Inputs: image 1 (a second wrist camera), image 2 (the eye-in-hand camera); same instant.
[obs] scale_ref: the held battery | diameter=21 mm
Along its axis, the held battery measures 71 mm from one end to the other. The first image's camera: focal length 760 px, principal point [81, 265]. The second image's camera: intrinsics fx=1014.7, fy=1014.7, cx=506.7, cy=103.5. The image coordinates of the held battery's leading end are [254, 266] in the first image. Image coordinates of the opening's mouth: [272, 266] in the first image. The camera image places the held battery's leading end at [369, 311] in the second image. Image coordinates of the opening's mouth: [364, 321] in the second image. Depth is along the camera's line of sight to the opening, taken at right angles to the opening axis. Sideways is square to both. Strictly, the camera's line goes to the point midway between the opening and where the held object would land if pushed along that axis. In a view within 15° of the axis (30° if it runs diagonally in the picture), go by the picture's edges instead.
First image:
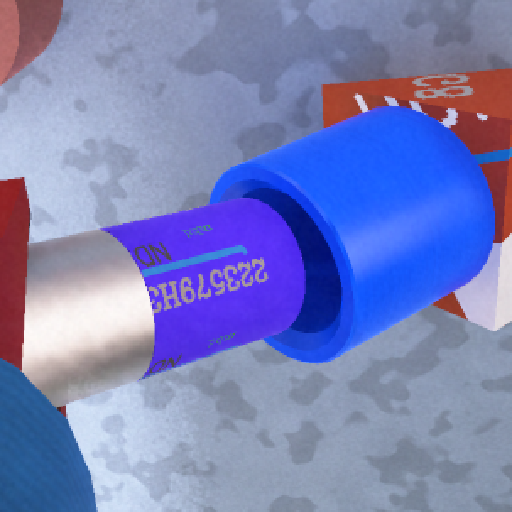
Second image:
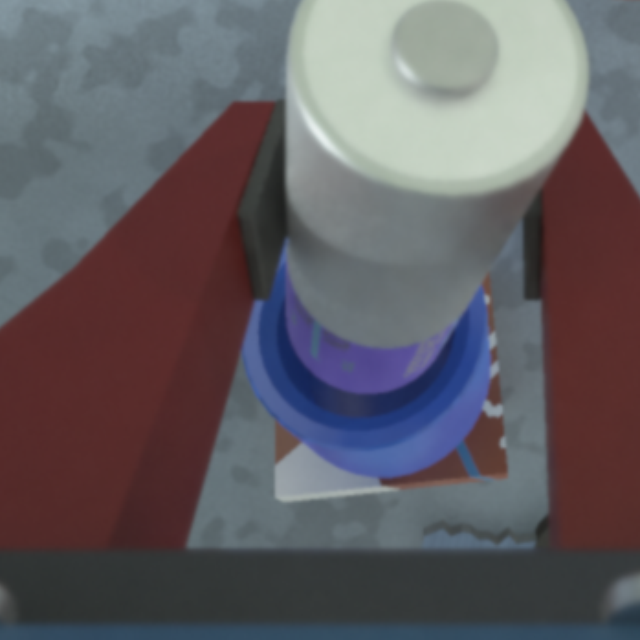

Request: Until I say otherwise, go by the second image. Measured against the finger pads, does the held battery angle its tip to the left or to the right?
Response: Left
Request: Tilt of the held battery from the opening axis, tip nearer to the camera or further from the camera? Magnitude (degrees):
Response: Further, 6°
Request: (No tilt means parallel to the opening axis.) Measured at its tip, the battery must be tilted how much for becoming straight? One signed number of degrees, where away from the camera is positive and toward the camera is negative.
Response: -6°
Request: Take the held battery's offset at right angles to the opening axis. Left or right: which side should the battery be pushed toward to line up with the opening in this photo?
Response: left
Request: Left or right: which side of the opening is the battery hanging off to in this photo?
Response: right
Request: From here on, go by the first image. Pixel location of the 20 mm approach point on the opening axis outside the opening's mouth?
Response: [165, 318]
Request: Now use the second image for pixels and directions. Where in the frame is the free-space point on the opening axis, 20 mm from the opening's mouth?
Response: [342, 277]
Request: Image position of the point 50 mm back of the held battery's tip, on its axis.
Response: [411, 163]
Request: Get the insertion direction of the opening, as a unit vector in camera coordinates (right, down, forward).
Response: [0.00, 0.45, 0.89]
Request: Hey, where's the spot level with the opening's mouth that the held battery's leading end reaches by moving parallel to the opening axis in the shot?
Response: [371, 317]
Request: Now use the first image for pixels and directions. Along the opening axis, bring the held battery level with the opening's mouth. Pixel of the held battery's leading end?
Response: [269, 259]
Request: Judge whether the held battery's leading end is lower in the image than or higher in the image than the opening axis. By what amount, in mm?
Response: Higher, 1.2 mm
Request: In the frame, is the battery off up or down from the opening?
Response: up
